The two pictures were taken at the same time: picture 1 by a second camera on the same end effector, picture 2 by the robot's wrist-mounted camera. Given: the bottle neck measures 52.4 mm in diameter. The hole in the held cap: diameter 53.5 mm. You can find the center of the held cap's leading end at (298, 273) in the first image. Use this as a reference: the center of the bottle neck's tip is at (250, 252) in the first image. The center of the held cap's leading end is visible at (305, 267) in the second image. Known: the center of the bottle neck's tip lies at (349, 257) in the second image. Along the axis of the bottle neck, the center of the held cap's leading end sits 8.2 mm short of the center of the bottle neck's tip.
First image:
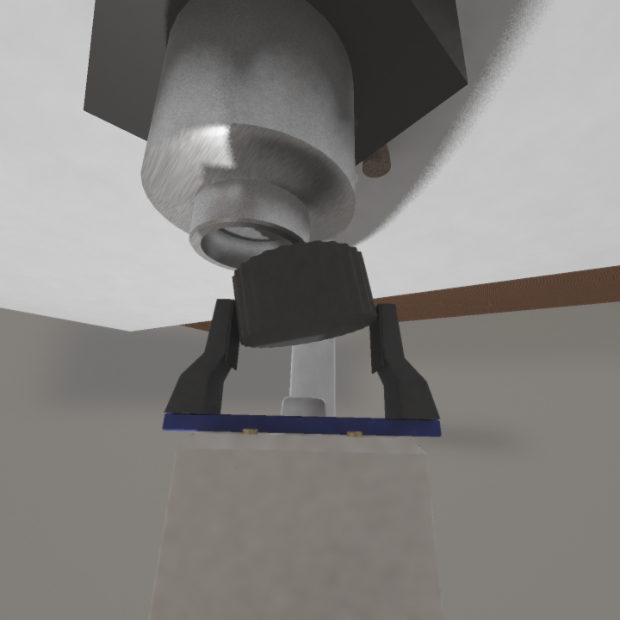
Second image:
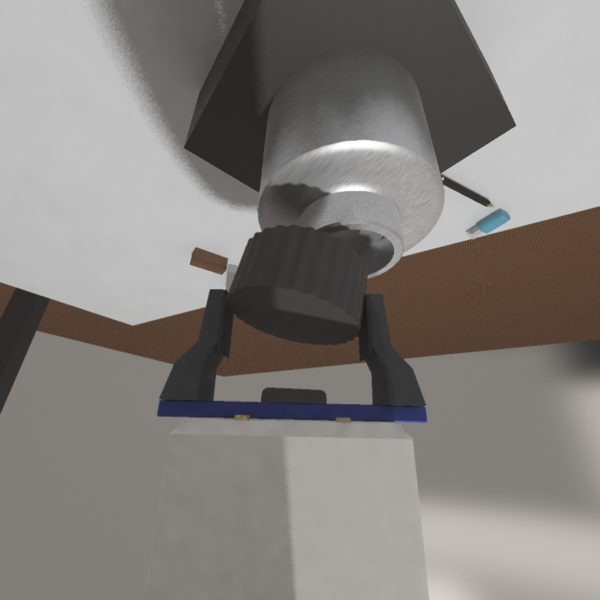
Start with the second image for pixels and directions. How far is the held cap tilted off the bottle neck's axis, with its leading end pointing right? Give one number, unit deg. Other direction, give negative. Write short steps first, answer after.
Leading end at (305, 267)
20 mm back along its center line: (295, 304)
If it were straight, that would be at (304, 305)
The difference has a component of 8.9 px left
At about 2.22 px/mm, that's 8.9 / 2.22 = 4.0 mm
Its back end leans asin(4.0 / 20) = 12° that way, so its leading end points right
So: +12
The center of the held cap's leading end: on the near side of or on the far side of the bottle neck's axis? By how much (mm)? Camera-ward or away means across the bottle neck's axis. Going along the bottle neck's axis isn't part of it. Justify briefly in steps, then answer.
The second image: leading end at (305, 267), bottle neck at (349, 257)
The first image: leading end at (298, 273), bottle neck at (250, 252)
Let g be the gap along the axis, d the offset away from the second image's camera, and s the offset to the right in the second image
s ≈ -21.4 mm
In the second image it looks 3.0 mm out along the axis: 0.84 g + 0.55 d + 0.05 s = 3.0
In the first image it looks 6.5 mm out along the axis: 0.9 g - 0.41 d + 0.14 s = 6.5
Solving: g = 8.2 mm, d = -5.1 mm
So: 5.1 mm to the near side
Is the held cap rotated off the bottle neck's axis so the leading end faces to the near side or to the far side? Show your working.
Leading end at (305, 267)
20 mm back along its center line: (295, 304)
If it were straight, that would be at (304, 305)
The difference has a component of 0.7 px to the near side
At about 0.94 px/mm, that's 0.7 / 0.94 = 0.7 mm
Its back end leans asin(0.7 / 20) = 2° that way, so its leading end points to the far side
So: far side
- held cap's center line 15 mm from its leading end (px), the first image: (304, 304)
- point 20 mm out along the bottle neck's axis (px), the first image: (247, 294)
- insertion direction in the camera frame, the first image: [0.02, -0.96, 0.27]
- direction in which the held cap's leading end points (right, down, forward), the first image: [-0.18, -0.95, 0.25]
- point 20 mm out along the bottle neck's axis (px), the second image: (351, 293)
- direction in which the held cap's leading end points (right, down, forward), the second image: [0.22, -0.87, 0.43]
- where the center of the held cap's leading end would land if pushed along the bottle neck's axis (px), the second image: (305, 253)
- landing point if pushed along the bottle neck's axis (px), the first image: (299, 256)
